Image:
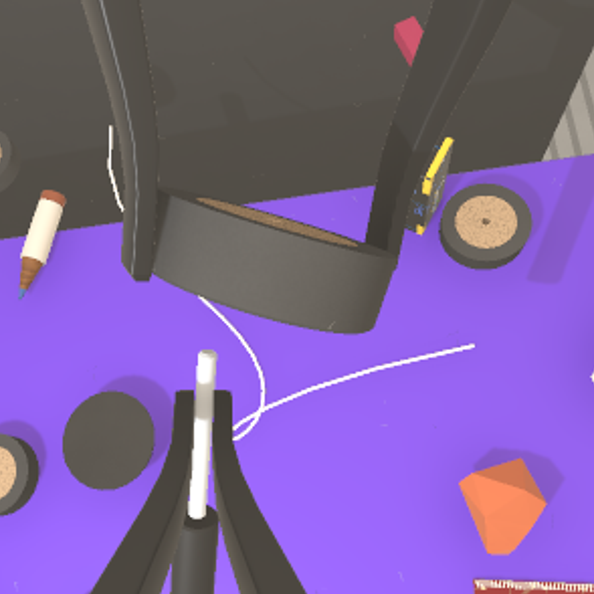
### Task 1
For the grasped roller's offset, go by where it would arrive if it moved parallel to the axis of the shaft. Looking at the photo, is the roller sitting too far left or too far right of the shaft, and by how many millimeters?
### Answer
Too far right, 10 mm

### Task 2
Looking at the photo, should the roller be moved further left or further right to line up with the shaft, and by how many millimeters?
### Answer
Further left, 10 mm

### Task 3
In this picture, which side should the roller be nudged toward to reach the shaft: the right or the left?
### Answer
It should be nudged toward the left.

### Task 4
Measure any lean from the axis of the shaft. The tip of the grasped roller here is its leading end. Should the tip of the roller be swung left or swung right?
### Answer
It should be swung right.

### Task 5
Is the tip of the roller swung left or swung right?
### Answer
It's swung left.

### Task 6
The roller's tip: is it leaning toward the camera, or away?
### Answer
toward

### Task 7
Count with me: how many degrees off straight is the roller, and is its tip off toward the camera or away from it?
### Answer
8 degrees, toward the camera.
